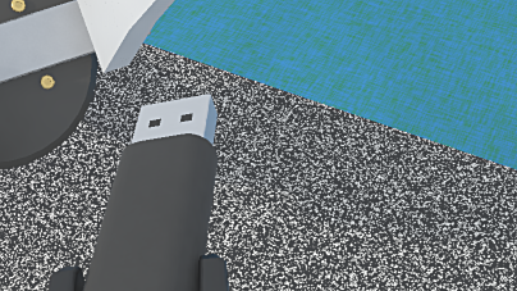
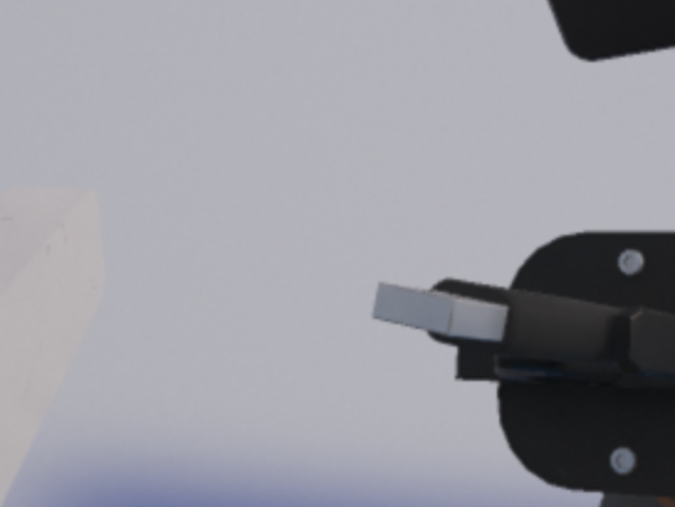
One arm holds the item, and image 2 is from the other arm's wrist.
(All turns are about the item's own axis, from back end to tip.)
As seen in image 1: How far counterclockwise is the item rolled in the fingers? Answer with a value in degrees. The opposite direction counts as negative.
10.1

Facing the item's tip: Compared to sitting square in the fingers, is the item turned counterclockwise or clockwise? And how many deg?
clockwise, 10.1 degrees
